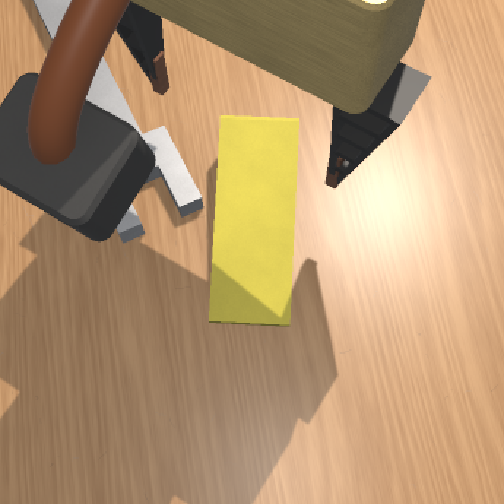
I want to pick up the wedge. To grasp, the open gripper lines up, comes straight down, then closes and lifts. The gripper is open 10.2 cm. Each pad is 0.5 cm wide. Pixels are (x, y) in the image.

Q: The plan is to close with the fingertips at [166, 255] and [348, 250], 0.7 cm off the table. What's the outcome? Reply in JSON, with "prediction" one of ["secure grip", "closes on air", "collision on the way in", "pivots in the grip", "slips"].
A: {"prediction": "secure grip"}
